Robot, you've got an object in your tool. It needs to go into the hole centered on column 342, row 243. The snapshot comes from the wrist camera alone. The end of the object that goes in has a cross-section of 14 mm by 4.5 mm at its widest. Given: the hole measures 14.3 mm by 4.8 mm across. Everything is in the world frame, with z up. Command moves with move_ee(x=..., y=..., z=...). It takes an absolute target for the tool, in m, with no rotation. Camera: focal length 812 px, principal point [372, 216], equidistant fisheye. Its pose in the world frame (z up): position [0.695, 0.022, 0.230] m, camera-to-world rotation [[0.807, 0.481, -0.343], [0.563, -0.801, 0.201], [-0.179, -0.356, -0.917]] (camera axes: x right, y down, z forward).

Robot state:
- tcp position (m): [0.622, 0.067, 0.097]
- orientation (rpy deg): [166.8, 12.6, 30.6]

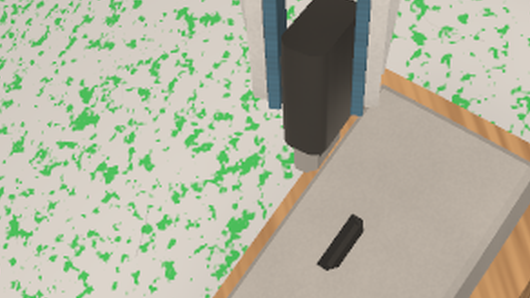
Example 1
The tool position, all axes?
[0.622, 0.067, 0.097]
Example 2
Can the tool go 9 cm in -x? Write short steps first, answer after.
Now at [0.622, 0.067, 0.097]
Move by [-0.090, 0.000, 0.000]
x: 0.622 - 0.090 = 0.532
y: 0.067 + 0.000 = 0.067
z: 0.097 + 0.000 = 0.097
Final answer: move_ee(x=0.532, y=0.067, z=0.097)
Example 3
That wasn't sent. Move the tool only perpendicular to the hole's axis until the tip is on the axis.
move_ee(x=0.632, y=0.055, z=0.097)
